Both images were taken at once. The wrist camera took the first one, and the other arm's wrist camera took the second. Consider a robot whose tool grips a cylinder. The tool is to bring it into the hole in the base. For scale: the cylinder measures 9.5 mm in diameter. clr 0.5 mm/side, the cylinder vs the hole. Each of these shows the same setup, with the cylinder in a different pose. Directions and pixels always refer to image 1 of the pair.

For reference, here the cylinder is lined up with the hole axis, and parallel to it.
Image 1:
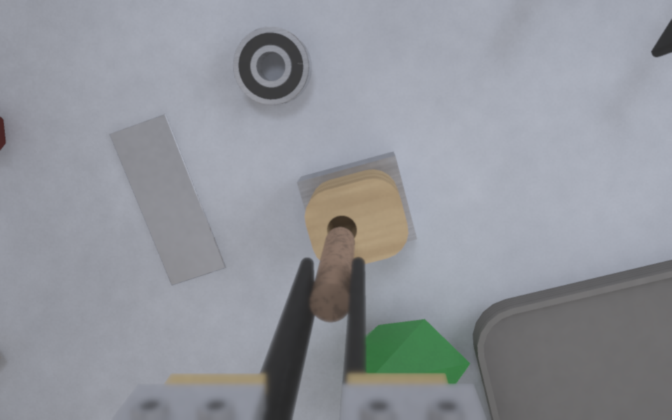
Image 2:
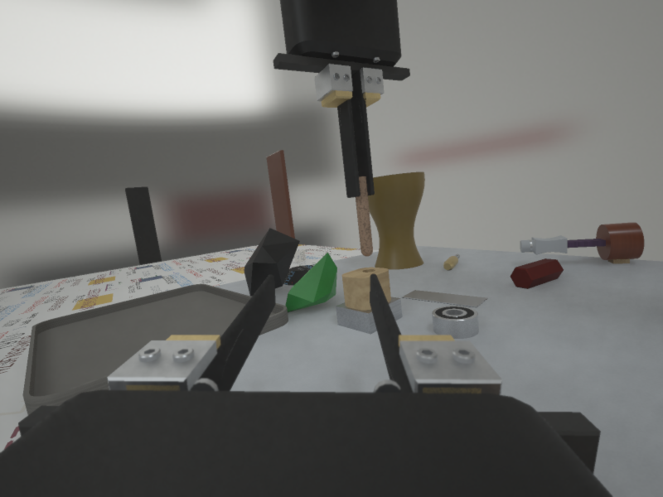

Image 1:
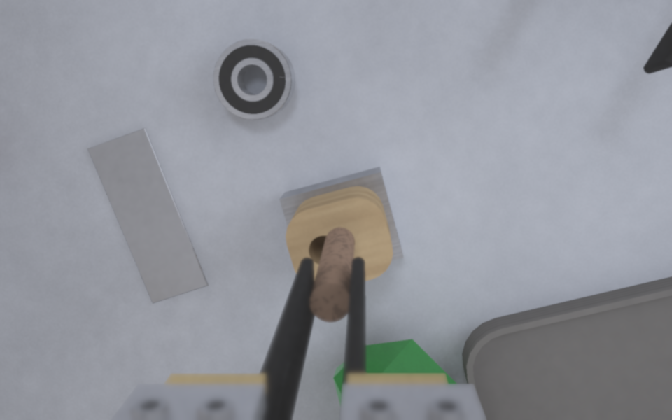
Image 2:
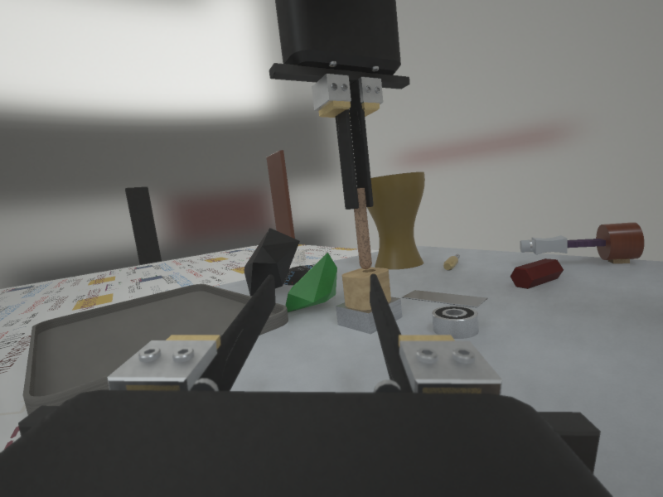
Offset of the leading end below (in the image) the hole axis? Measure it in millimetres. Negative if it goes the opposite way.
-5.0
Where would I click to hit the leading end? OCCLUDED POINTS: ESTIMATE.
[340, 238]
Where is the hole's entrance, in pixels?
[324, 250]
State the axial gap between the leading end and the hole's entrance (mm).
3.0 mm

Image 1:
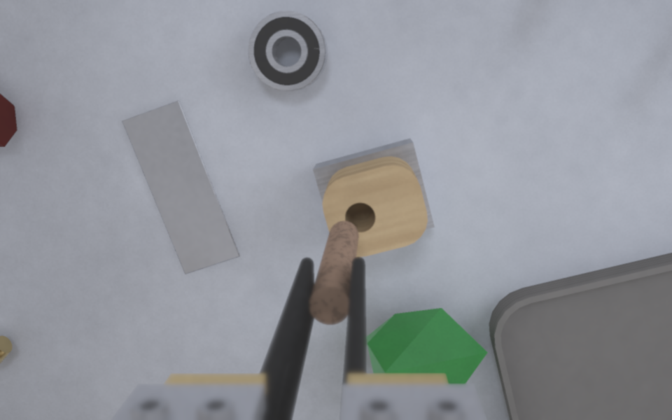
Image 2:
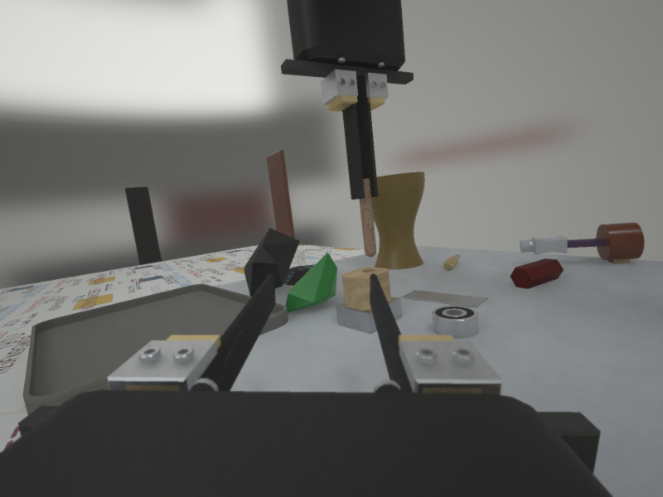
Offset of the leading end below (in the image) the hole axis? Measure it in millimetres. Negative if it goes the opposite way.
2.4
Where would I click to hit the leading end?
[344, 231]
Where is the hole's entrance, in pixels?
[360, 217]
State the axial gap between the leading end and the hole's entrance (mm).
10.1 mm

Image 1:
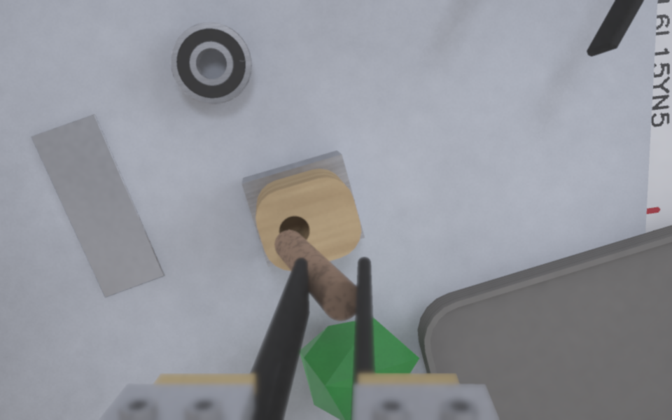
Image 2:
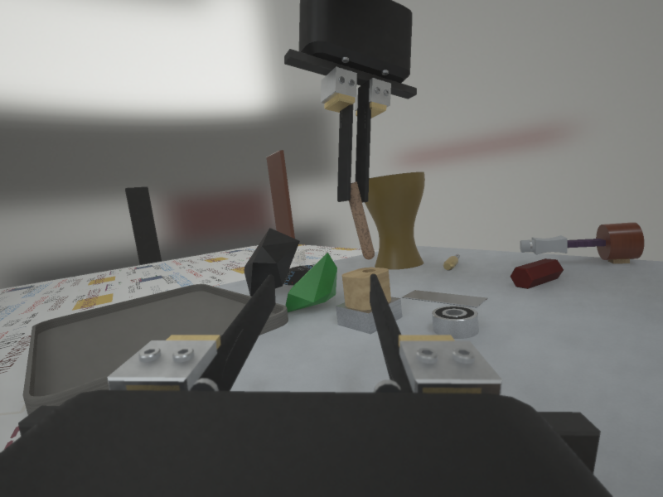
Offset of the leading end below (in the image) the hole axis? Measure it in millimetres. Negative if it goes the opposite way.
1.5
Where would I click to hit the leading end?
[286, 241]
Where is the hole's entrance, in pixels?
[294, 231]
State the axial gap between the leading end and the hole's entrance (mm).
8.6 mm

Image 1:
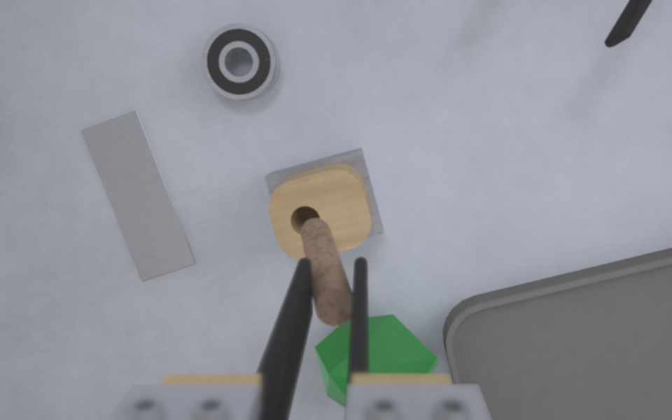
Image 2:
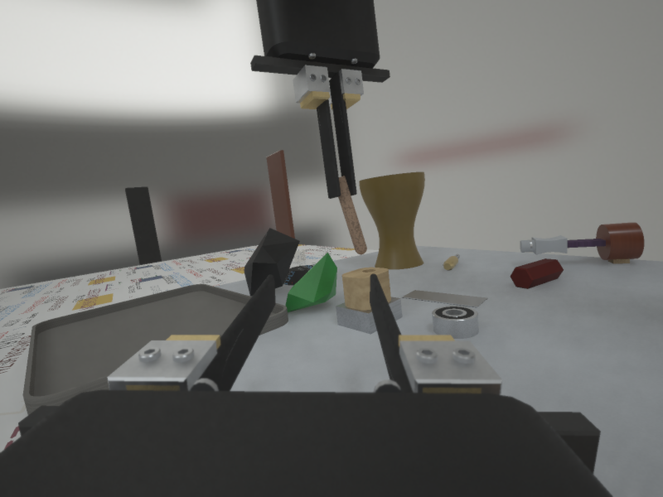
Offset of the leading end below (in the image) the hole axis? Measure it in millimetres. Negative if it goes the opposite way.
-0.1
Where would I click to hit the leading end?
[314, 228]
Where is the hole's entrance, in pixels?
[305, 220]
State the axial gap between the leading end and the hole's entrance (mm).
14.0 mm
